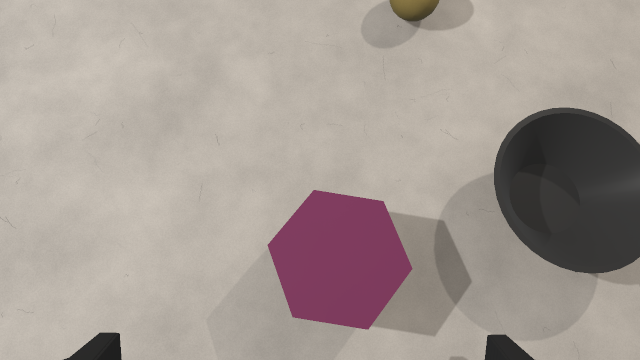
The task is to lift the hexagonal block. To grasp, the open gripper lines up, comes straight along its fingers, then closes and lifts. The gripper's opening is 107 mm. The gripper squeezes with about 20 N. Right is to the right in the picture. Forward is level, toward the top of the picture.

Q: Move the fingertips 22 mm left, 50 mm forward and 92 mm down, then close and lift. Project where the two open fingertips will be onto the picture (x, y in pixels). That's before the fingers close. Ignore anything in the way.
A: (168, 225) and (363, 228)

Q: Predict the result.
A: A finger hits the hexagonal block on the way in.

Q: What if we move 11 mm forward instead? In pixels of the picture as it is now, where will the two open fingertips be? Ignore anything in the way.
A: (126, 313) and (481, 315)

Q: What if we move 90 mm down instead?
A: (201, 321) and (408, 323)
